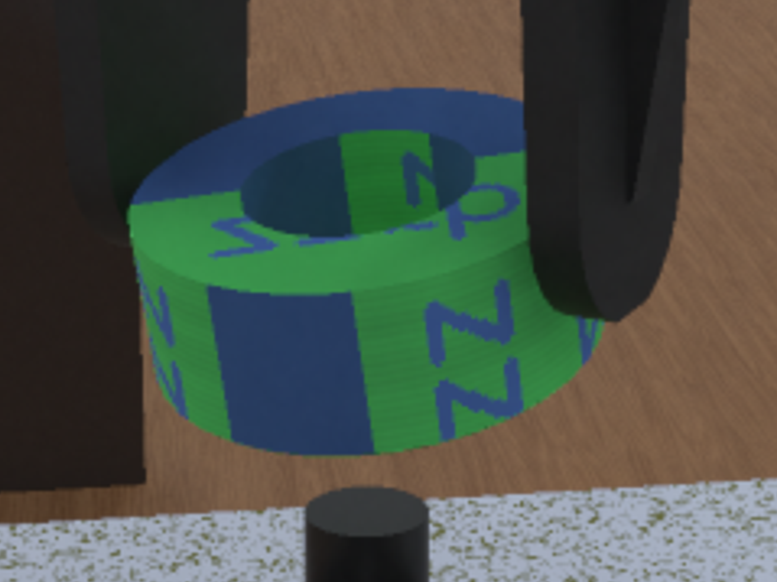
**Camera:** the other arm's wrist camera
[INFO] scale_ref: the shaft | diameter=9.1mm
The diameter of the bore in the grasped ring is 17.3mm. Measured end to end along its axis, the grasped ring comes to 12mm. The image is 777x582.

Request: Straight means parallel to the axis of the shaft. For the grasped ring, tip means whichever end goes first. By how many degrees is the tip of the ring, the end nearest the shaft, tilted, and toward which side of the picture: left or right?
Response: 7° to the right
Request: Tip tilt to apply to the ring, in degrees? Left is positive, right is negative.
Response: +7°
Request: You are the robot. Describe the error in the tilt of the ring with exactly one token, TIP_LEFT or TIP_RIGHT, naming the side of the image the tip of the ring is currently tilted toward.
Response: TIP_RIGHT
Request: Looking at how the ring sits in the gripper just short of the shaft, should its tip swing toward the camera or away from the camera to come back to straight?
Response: Its tip should swing 11° toward the camera.
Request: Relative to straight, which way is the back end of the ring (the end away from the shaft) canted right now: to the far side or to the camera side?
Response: Camera side
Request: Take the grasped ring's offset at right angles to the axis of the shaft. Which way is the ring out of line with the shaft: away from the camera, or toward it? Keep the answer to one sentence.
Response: It is out of line away from the camera.
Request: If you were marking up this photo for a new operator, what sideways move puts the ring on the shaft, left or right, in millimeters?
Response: Left, 1 mm
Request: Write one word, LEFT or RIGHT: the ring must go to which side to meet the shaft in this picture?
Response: LEFT
